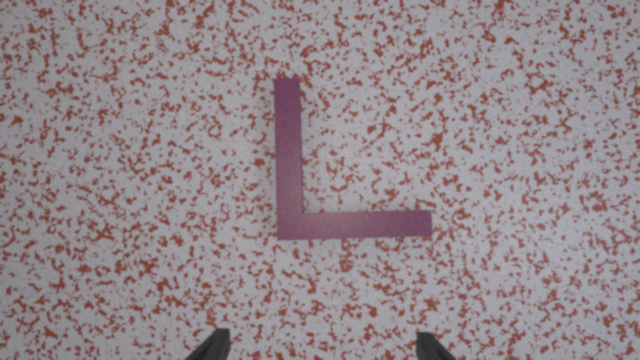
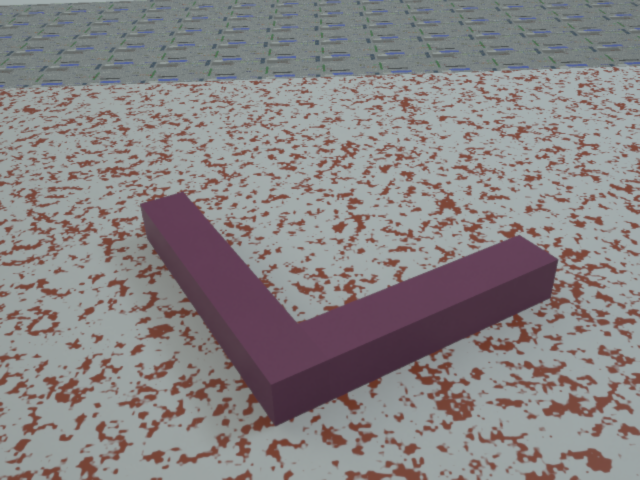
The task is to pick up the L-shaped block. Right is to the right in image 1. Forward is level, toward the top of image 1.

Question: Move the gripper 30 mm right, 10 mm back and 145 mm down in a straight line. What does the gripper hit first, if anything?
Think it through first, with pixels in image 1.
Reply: Path of the gripper's tip: (322, 340) to (363, 283)
Height above the table: 169 mm to 24 mm
Nothing is in the way.
Answer: Nothing
